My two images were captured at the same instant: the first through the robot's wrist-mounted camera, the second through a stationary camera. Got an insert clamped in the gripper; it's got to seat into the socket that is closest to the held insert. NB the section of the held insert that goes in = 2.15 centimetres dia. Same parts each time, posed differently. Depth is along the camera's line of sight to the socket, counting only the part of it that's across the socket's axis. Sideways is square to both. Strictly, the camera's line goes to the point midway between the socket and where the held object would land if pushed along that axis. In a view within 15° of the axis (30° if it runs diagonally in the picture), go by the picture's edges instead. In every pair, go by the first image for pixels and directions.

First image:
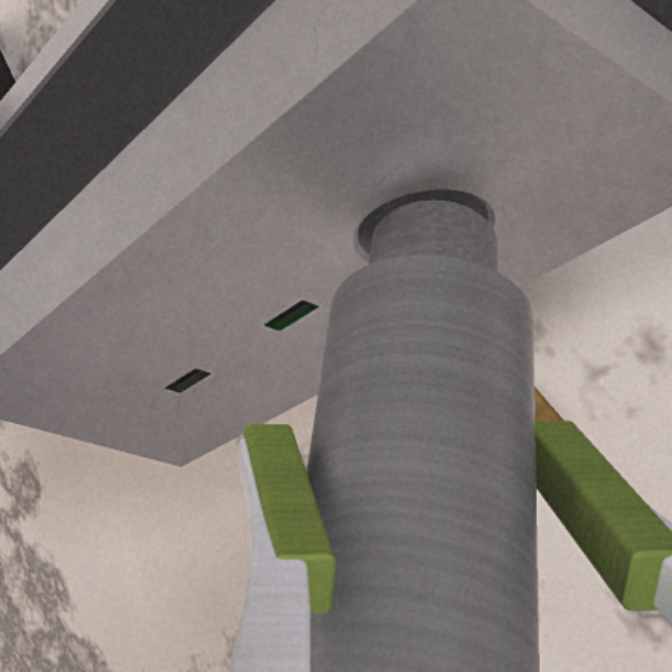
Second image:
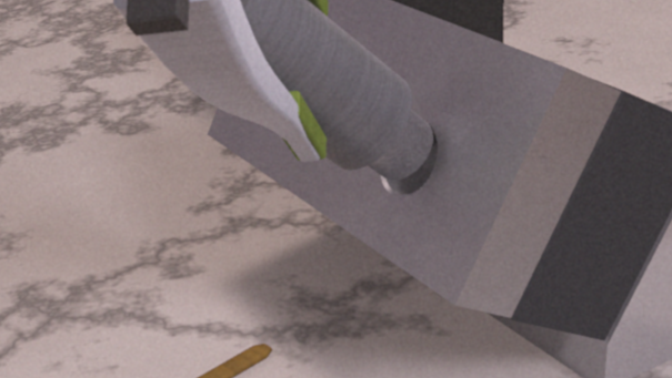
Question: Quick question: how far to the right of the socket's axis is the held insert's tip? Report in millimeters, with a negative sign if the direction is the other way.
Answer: 2
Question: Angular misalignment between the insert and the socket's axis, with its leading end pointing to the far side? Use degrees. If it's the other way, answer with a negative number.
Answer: 10
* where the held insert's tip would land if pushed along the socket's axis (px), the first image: (429, 219)
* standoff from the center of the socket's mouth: 5 mm

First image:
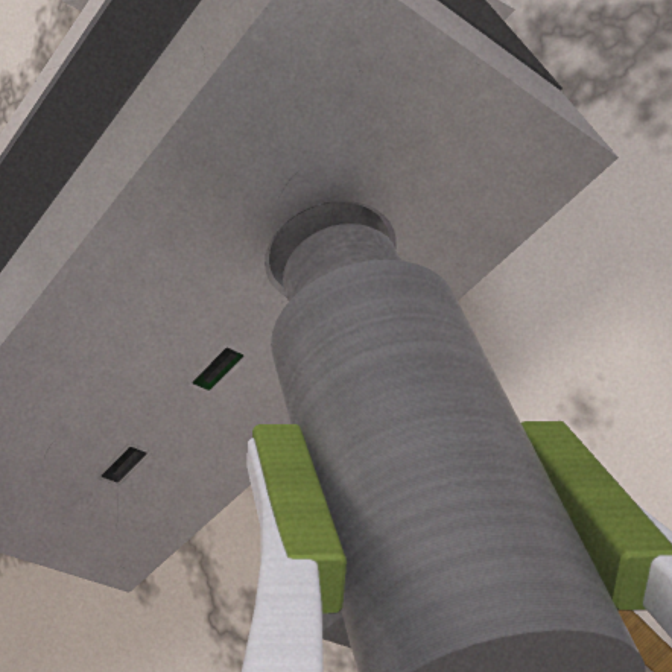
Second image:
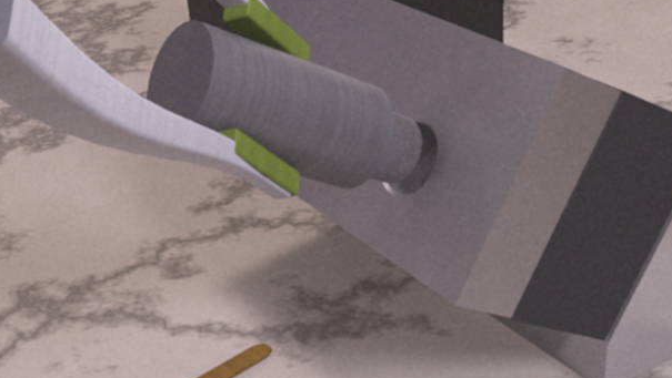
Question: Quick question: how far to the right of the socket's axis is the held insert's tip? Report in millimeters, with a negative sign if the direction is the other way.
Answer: 1
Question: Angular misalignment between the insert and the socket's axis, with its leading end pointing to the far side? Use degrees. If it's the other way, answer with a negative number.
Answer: 0
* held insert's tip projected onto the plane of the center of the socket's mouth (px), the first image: (330, 246)
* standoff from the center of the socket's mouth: 6 mm

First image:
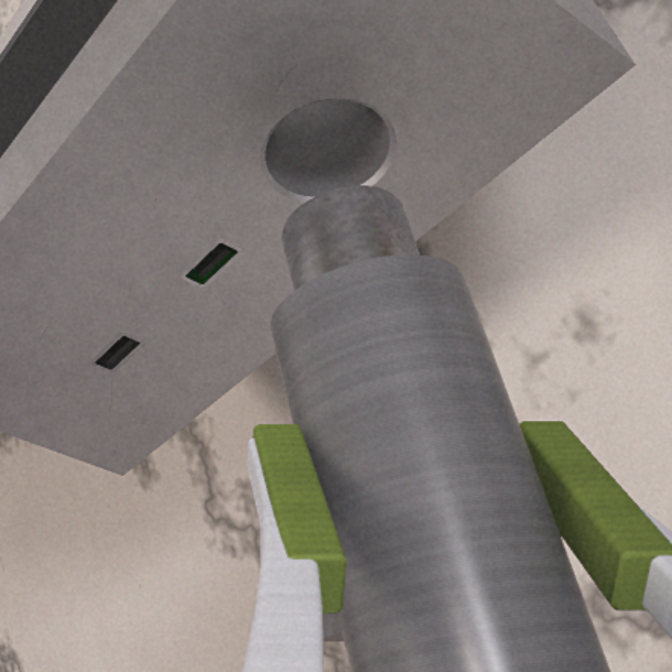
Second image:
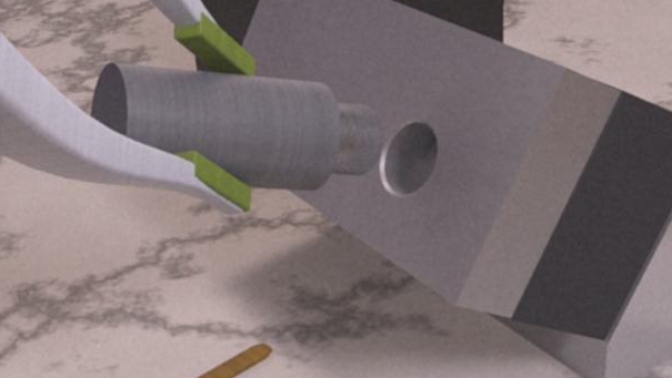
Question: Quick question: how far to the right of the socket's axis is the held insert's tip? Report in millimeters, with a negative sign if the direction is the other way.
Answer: -1
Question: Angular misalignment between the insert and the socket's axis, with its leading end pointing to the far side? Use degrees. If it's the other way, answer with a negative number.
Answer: -14
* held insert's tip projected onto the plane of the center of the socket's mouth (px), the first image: (324, 152)
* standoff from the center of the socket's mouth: 19 mm

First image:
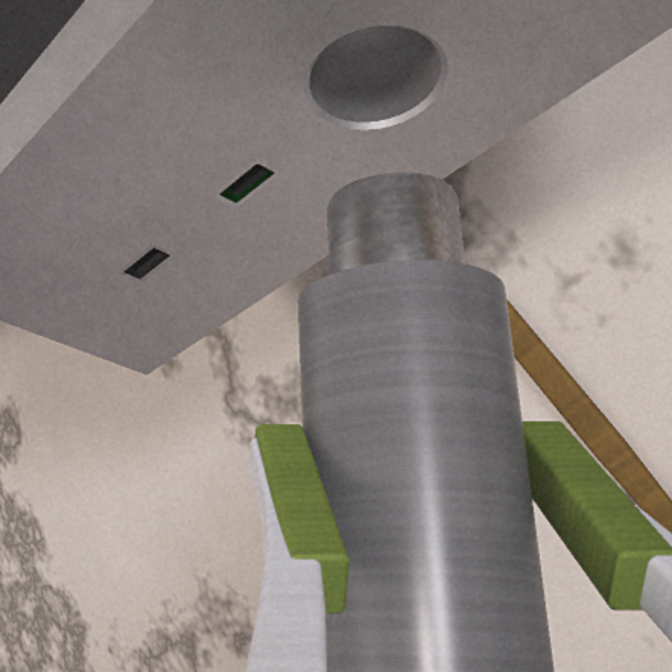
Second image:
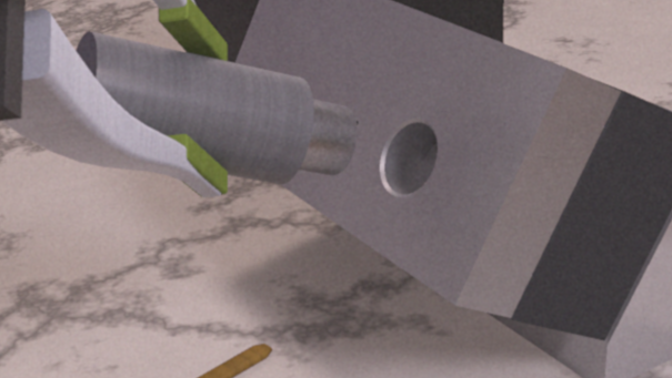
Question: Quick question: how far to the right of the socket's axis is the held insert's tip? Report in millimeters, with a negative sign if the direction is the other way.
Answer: -1
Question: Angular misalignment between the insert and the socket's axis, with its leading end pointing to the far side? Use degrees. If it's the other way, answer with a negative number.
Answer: -12
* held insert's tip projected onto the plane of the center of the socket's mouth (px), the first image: (373, 92)
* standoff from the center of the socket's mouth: 26 mm
